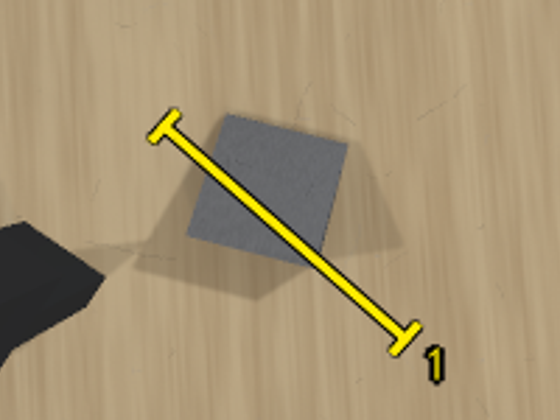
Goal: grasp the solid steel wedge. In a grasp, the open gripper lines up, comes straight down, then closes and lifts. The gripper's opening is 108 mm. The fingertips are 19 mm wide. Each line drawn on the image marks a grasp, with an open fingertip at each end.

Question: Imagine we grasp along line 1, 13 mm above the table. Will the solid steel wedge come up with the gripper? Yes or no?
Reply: No
